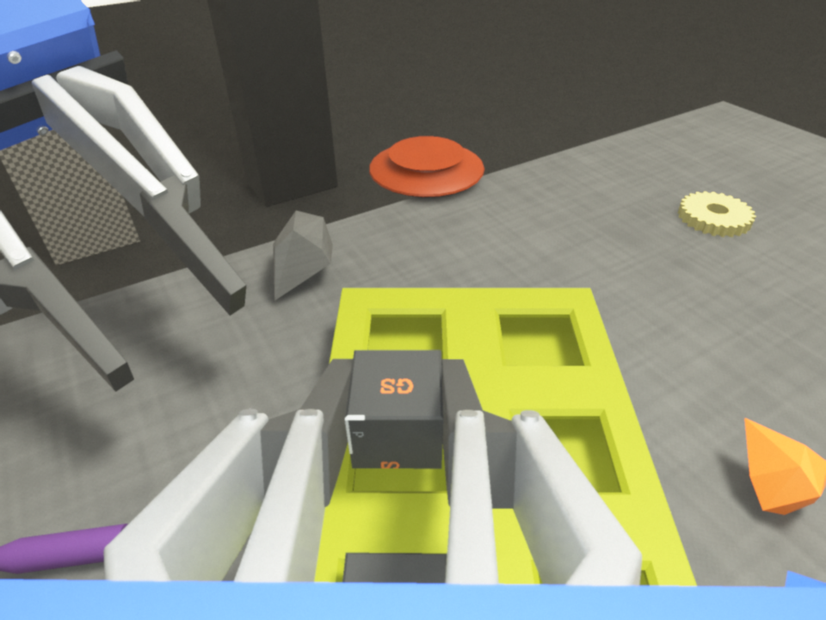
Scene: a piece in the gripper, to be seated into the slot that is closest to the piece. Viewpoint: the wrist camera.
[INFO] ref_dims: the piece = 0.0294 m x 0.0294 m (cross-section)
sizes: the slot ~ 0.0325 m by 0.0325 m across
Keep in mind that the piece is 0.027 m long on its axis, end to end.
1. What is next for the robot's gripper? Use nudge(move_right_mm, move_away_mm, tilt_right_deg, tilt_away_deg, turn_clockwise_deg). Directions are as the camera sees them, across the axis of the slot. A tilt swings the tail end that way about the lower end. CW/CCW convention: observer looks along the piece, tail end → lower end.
nudge(0.9, 0.6, 0, 0, 0)
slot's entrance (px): (401, 447)
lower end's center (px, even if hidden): (398, 433)
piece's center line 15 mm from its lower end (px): (397, 405)
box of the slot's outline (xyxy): [352, 411, 448, 488]
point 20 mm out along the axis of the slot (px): (400, 412)
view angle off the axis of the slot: 36°
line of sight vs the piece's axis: 37°
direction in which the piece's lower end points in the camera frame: [0.01, 0.76, 0.65]
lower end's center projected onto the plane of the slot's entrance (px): (399, 449)
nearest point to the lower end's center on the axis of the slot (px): (401, 431)
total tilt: 0°
